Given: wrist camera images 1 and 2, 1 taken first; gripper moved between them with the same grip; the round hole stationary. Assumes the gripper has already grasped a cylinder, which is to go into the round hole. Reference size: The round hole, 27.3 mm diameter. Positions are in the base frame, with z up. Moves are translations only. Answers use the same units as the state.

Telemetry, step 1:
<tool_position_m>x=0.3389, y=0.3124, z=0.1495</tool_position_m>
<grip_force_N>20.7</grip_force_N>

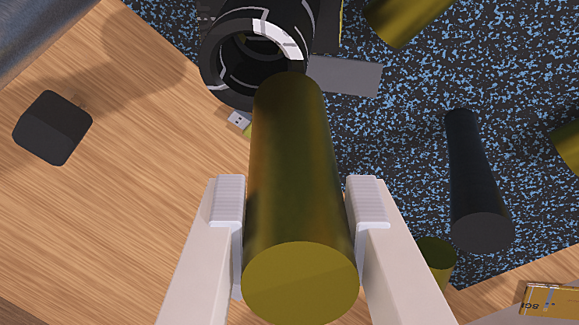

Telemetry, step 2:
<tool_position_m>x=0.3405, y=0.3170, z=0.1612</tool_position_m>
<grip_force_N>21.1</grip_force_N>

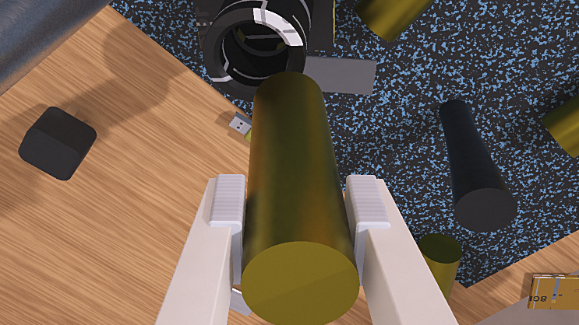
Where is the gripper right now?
x=0.3405, y=0.3170, z=0.1612
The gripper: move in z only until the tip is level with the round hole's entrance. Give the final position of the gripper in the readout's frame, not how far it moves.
x=0.3405, y=0.3170, z=0.1474
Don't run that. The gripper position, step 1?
x=0.3389, y=0.3124, z=0.1495
